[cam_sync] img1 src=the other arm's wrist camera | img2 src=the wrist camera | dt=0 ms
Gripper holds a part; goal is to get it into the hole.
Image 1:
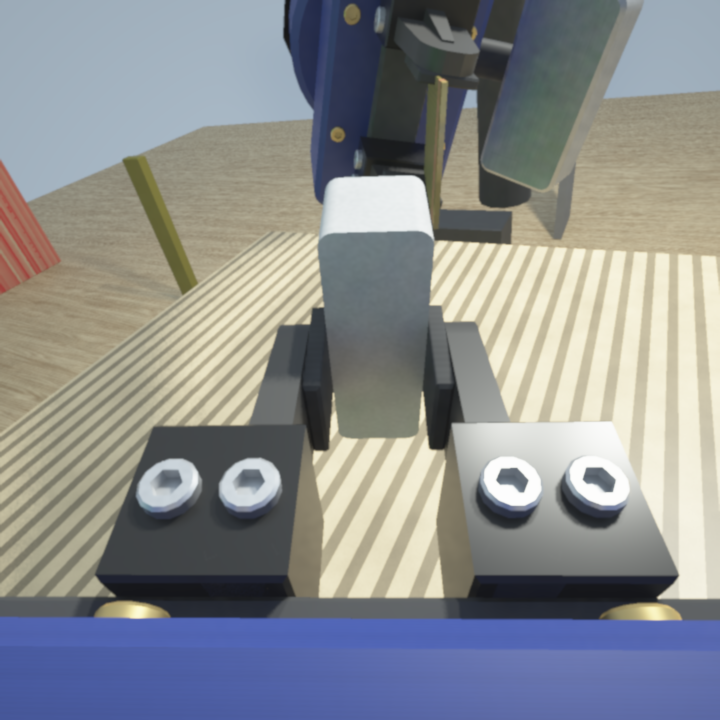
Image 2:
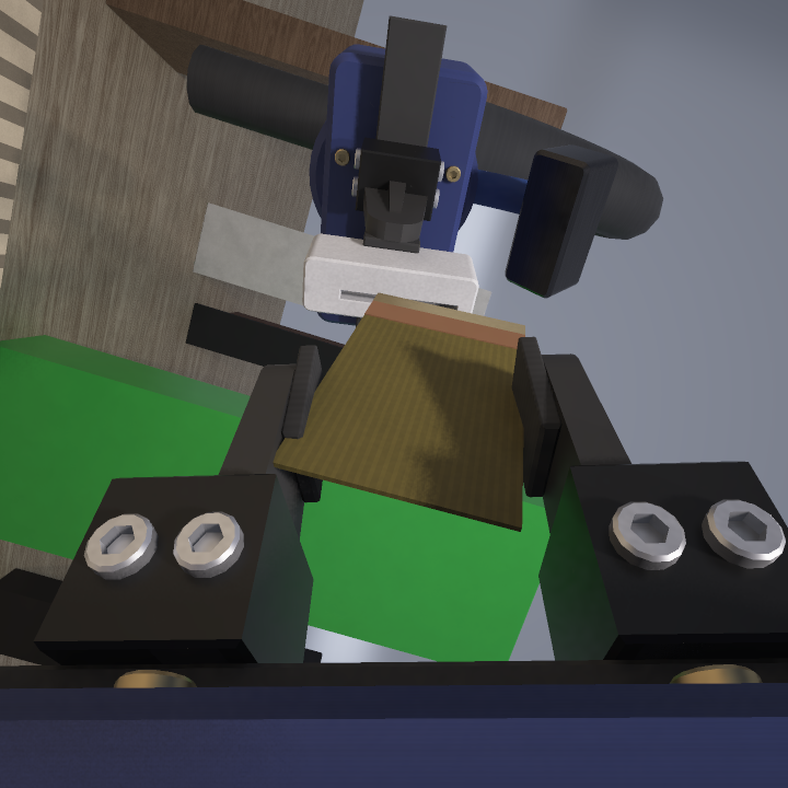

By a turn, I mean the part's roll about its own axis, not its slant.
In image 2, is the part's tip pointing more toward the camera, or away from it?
away

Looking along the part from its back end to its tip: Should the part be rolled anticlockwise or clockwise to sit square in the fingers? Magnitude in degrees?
11° anticlockwise

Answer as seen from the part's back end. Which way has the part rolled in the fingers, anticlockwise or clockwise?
clockwise

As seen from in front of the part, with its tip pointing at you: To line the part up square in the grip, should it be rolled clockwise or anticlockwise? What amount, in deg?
11° clockwise

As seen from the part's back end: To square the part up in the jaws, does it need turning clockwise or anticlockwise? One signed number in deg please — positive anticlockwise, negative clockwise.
+11

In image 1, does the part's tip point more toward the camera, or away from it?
toward
